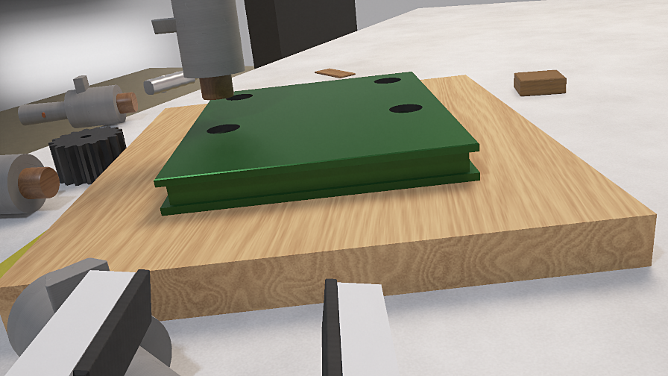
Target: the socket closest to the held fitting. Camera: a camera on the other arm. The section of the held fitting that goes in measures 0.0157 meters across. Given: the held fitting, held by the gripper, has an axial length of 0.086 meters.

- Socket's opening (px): (223, 128)
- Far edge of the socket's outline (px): (222, 124)
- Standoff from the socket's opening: 11.6 mm
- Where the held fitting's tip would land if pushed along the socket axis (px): (222, 119)
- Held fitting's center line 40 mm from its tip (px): (205, 13)
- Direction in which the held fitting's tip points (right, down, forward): [0.09, 0.95, 0.31]
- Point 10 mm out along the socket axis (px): (219, 108)
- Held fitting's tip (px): (218, 97)
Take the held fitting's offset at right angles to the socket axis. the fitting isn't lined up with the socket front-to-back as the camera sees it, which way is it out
back, away from the camera
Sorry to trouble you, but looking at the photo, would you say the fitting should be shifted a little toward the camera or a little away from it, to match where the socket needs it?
toward
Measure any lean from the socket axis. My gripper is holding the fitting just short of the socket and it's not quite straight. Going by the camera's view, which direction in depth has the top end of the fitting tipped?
Away from the camera
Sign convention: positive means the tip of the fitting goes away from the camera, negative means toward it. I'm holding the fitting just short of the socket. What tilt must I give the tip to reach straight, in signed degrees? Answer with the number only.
3
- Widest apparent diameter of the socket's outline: 34 px
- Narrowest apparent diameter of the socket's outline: 8 px
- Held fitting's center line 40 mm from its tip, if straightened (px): (203, 14)
